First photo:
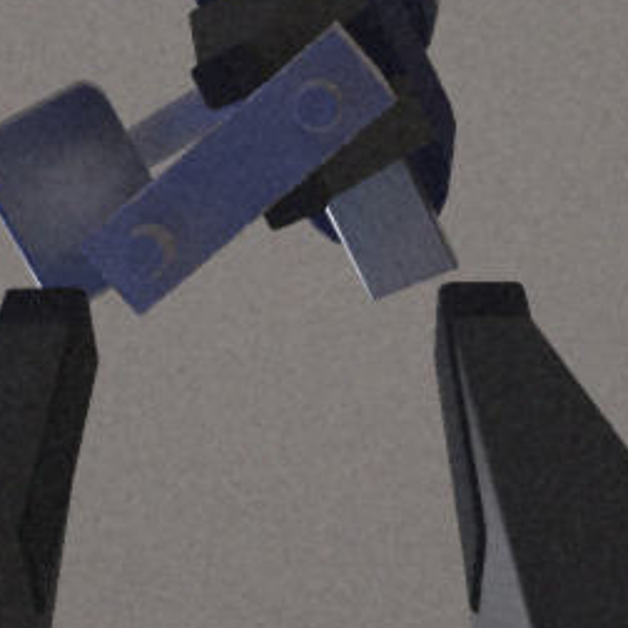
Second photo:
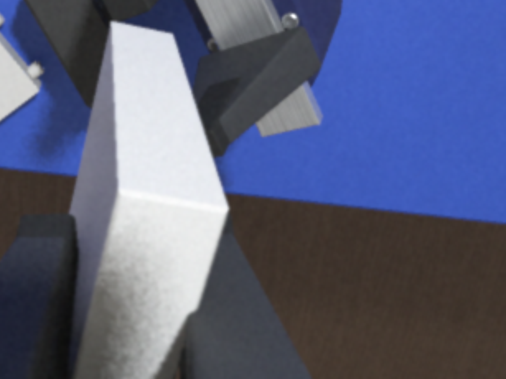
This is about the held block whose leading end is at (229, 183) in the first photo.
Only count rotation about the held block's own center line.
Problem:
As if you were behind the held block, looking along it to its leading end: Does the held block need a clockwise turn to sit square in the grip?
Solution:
no
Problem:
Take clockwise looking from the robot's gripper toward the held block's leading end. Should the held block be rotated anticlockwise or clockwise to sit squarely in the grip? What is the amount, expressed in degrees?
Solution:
anticlockwise, 15°
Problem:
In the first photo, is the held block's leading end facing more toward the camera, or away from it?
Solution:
toward
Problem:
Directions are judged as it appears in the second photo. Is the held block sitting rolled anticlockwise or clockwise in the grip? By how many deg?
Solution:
clockwise, 15°
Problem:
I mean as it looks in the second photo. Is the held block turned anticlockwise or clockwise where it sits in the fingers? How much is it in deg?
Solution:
clockwise, 15°
